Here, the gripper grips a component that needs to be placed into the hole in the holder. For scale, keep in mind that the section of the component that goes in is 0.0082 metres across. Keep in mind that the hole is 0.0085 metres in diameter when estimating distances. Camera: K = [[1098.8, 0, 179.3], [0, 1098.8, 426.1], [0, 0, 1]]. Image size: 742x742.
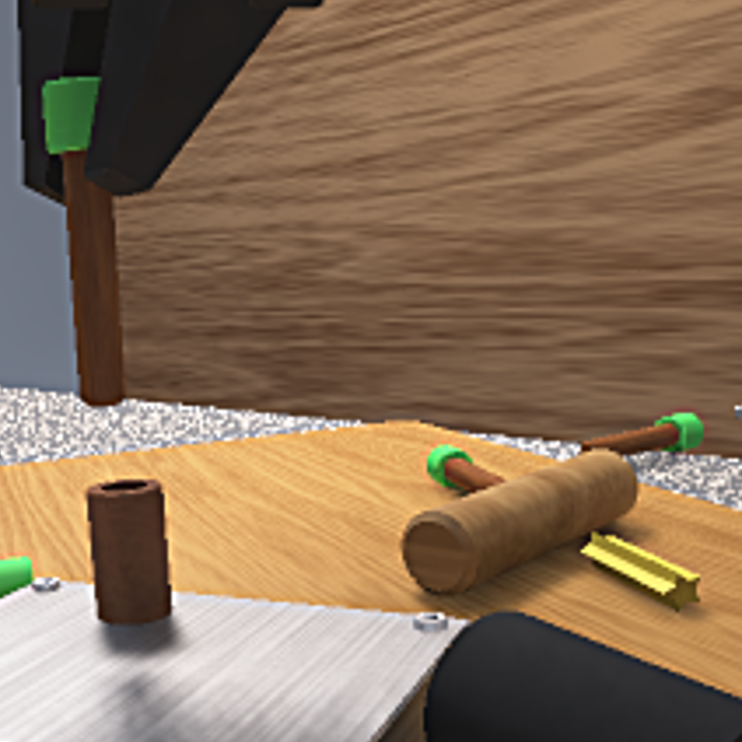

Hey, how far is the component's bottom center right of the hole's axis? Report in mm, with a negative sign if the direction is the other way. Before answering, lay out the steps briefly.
Bottom at (103, 404), hole at (124, 486)
Gap along the axis ≈ 15.2 mm
Pushed straight in, it lands at (110, 489)
Its miss has a component of 13.7 px left
Scale that way ≈ 5.61 px/mm
Offset = 13.7 / 5.61 = 2.4 mm
Final answer: -2.4
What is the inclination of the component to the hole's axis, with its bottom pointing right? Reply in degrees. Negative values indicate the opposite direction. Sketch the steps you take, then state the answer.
Bottom at (103, 404)
50 mm back along its center line: (83, 111)
If it were straight, that would be at (78, 112)
The difference has a component of 4.6 px right
At about 5.94 px/mm, that's 4.6 / 5.94 = 0.8 mm
Its upper end leans asin(0.8 / 50) = 1° that way, so its bottom points left
Final answer: -1
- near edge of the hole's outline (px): (124, 491)
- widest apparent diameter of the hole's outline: 47 px
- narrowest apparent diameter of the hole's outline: 9 px
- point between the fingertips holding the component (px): (82, 192)
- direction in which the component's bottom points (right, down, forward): [0.06, 0.98, 0.17]
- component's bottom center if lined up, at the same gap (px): (117, 402)
